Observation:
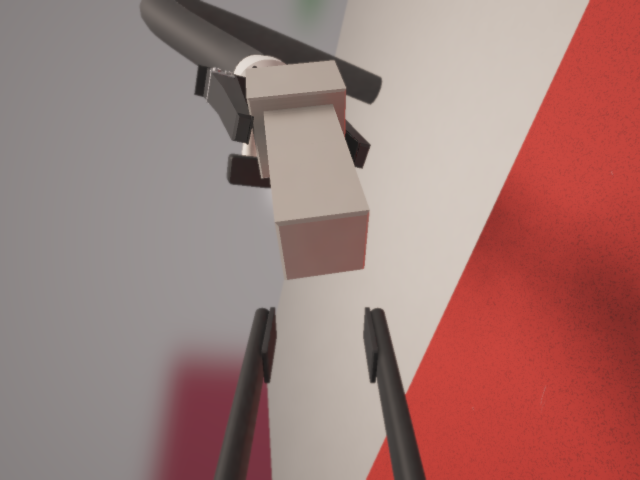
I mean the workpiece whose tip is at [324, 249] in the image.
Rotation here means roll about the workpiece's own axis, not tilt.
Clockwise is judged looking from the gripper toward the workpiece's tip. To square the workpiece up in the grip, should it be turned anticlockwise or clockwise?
Anticlockwise
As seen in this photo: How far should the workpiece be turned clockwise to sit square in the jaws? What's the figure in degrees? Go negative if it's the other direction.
22
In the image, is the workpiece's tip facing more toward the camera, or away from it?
Toward
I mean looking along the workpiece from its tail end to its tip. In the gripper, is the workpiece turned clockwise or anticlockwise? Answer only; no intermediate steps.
Clockwise
